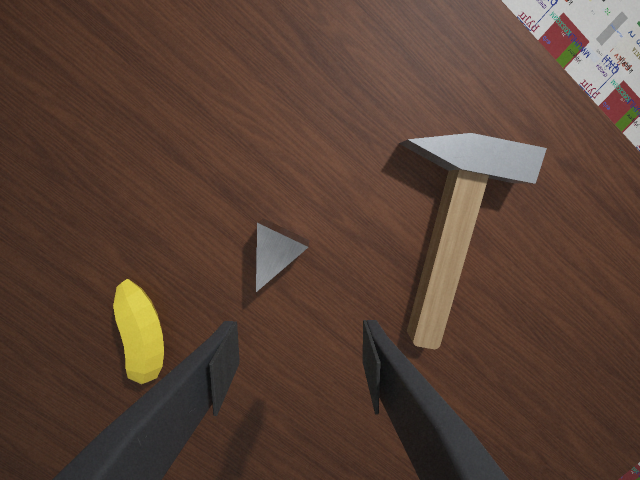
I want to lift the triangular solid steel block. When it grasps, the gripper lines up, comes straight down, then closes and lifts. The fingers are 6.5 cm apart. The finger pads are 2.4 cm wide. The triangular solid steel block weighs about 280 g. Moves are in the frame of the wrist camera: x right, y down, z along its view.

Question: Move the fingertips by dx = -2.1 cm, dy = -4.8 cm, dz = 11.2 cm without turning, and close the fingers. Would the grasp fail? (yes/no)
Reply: no
